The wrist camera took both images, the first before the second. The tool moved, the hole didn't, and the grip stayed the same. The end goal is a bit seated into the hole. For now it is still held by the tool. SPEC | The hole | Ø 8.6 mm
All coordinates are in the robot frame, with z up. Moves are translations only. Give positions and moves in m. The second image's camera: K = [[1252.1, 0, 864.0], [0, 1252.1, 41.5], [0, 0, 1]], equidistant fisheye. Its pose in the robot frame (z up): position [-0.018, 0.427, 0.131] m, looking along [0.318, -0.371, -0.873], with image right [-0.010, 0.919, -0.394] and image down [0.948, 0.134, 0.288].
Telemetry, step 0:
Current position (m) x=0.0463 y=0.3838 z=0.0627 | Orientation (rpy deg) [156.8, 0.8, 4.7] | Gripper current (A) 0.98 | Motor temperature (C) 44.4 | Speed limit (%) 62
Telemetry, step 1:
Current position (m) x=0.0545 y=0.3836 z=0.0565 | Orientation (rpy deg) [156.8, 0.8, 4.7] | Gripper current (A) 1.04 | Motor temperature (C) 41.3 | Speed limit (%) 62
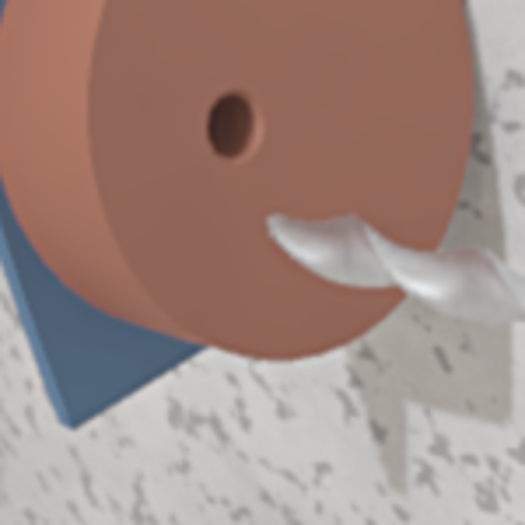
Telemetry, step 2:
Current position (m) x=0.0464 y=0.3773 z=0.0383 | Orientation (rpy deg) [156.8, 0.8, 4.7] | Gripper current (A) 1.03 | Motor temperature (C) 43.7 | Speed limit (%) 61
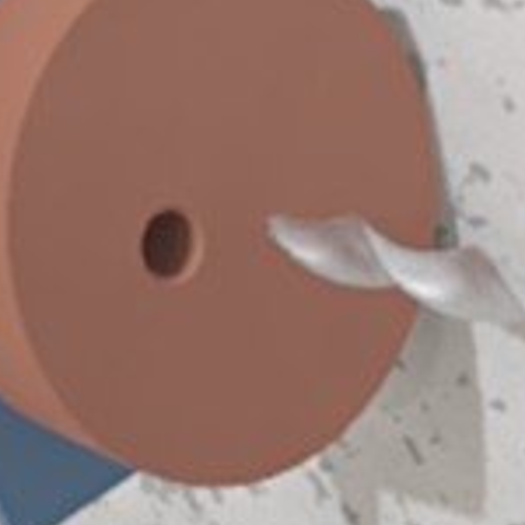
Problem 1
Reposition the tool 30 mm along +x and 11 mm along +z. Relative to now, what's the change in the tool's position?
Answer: x=0.0300 y=0.0000 z=0.0110

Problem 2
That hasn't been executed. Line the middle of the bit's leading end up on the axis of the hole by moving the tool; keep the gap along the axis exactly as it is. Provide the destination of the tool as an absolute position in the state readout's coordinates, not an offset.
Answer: x=0.0440 y=0.3770 z=0.0509
